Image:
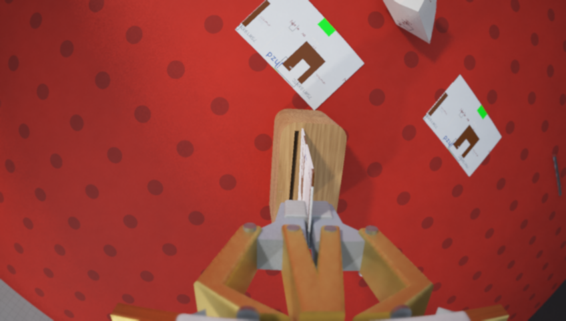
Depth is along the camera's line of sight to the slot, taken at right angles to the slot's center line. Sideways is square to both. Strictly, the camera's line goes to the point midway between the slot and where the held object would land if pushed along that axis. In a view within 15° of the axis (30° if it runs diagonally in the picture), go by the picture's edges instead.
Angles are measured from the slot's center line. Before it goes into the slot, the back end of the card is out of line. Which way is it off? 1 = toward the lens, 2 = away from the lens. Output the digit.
1

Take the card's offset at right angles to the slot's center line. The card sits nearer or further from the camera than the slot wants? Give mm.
Nearer, 1 mm.

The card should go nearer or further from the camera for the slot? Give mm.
Further, 1 mm.

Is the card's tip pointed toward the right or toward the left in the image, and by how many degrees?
Toward the right, 5.1°

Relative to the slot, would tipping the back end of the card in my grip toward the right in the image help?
Yes

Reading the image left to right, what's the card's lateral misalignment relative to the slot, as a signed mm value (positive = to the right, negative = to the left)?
+5 mm

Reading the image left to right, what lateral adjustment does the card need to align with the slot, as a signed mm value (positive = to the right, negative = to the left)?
-5 mm

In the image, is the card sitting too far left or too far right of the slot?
Right

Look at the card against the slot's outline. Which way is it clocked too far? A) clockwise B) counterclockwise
B
